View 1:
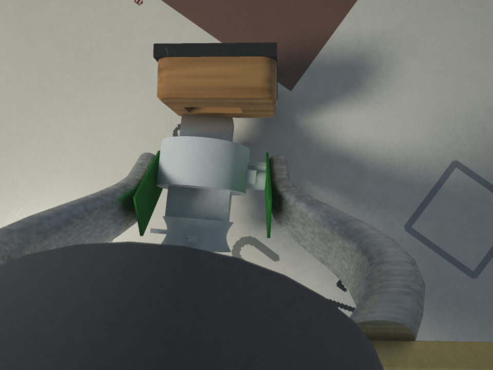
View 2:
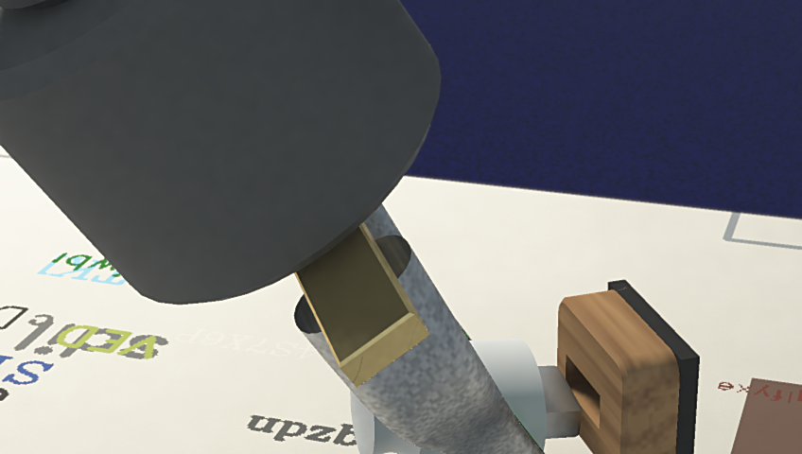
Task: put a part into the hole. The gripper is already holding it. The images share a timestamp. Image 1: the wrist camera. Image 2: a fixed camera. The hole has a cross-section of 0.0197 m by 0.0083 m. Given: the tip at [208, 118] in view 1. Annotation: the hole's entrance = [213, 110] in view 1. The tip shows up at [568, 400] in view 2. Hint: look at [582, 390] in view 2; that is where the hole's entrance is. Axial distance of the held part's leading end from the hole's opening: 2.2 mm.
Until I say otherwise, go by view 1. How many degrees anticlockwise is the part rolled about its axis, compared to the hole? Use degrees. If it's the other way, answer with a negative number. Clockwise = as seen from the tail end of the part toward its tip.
-4
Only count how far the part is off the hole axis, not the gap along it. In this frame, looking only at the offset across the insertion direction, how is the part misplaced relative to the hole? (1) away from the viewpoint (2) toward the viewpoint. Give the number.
1
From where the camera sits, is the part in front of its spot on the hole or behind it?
behind
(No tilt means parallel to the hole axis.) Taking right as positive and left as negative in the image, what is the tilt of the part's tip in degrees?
4°
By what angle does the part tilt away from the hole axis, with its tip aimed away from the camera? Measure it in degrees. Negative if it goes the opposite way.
5
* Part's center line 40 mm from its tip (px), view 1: [197, 229]
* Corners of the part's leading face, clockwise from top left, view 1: [183, 113], [232, 117], [233, 123], [186, 119]
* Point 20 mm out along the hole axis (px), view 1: [212, 166]
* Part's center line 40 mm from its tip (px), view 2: [392, 409]
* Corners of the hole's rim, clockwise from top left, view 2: [566, 353], [600, 395], [599, 429], [565, 385]
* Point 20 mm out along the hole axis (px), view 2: [496, 405]
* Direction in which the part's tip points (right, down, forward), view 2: [0.97, -0.03, 0.24]
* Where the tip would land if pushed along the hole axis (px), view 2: [577, 398]
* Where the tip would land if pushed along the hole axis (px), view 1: [208, 112]
